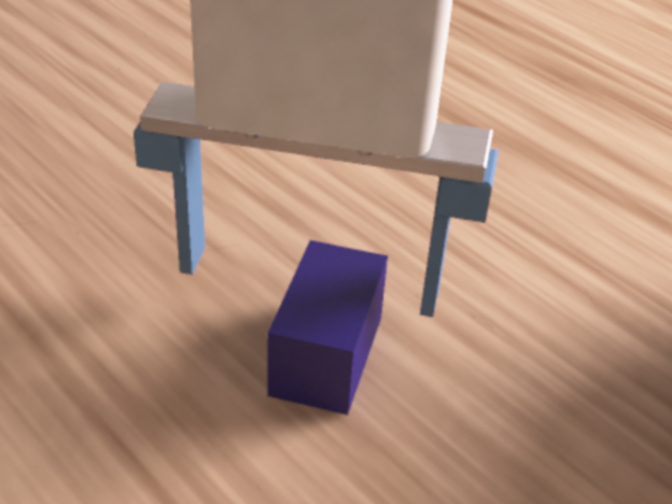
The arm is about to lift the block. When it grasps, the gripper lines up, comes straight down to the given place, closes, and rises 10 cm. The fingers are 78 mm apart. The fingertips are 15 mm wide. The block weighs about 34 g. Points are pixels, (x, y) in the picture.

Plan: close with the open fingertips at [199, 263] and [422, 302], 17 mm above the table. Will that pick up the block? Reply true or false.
true
